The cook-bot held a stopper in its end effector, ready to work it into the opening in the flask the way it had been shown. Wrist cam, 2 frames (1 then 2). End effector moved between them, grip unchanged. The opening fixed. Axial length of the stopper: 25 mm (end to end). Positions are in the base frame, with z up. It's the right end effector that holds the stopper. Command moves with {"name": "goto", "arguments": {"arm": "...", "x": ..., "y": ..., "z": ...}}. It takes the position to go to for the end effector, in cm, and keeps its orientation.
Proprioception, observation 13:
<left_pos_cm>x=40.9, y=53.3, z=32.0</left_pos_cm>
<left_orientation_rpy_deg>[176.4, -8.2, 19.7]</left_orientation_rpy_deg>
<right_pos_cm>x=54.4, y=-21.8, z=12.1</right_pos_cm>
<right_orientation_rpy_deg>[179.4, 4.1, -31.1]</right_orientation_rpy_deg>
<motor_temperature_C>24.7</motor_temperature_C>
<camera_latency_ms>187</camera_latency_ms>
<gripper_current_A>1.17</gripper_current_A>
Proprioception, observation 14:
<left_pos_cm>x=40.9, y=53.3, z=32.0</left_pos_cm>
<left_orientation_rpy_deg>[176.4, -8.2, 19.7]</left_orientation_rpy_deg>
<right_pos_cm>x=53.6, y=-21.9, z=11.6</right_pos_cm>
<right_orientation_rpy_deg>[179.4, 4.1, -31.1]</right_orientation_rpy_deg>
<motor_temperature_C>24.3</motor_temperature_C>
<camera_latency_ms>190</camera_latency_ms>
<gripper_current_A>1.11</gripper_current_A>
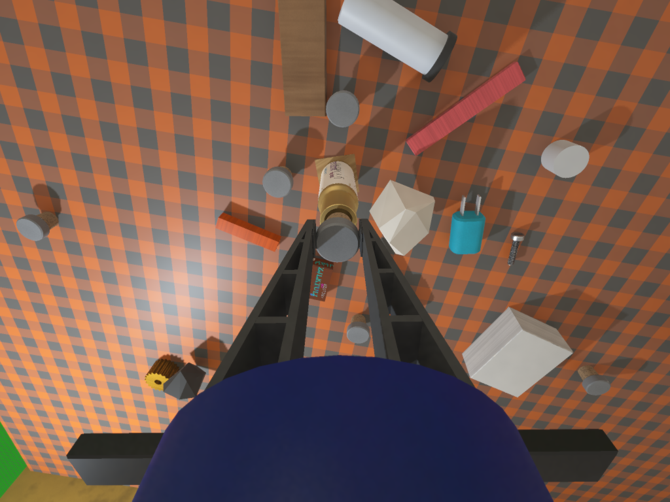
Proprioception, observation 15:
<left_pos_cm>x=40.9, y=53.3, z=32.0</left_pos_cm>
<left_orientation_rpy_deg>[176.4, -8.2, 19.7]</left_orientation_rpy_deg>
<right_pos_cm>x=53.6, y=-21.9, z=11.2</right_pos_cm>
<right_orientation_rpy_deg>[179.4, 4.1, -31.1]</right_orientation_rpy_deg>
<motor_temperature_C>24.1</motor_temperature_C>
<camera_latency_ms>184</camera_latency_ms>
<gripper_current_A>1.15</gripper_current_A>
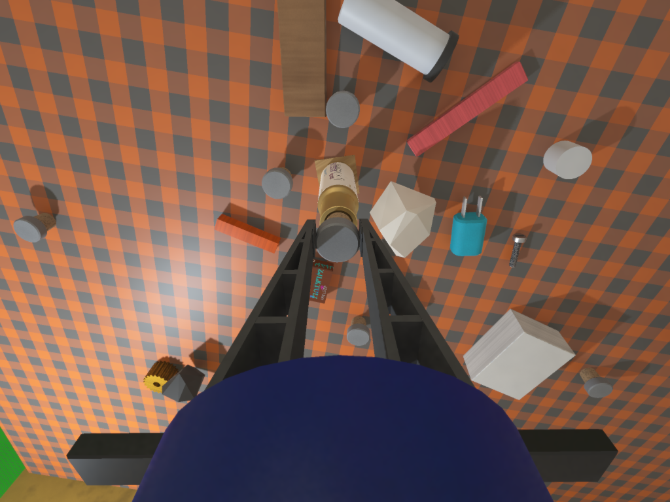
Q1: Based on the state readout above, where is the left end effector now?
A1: x=40.9, y=53.3, z=32.0
